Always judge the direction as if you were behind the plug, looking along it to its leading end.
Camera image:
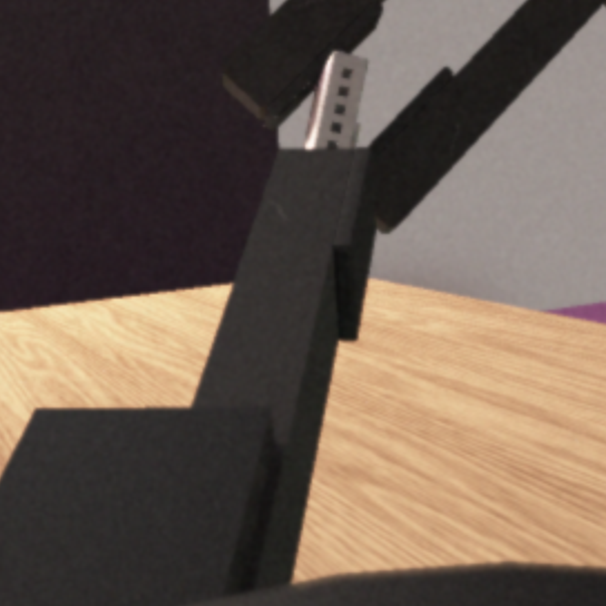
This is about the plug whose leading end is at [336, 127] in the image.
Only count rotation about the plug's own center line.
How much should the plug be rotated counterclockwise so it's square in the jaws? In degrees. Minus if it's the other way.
32.0
